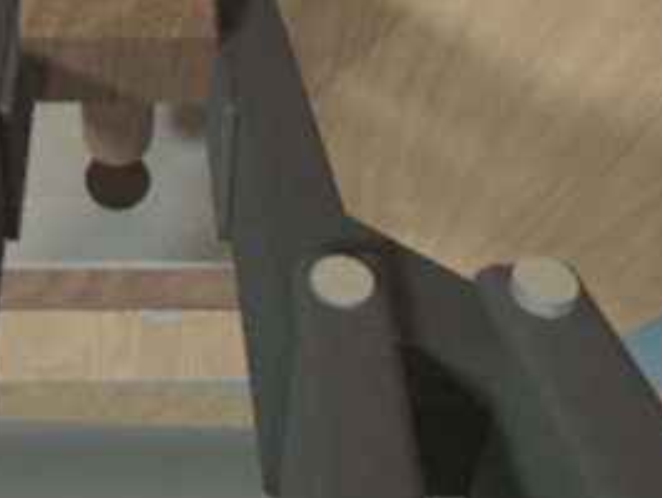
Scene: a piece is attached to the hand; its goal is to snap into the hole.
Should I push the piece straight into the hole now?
Yes. It's lined up and straight, so push it straight in.

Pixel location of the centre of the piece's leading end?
(118, 131)

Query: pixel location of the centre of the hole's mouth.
(118, 178)

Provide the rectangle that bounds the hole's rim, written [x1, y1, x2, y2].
[84, 146, 151, 210]

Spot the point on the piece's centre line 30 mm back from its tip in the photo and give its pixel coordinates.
(118, 39)

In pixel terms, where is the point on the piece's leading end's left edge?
(82, 131)

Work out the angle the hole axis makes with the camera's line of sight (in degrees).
20 degrees

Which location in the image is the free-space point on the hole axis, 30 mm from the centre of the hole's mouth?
(118, 104)

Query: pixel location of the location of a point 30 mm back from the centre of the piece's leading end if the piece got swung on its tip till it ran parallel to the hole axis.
(118, 38)

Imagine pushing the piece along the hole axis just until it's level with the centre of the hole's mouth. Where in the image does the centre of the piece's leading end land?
(118, 179)
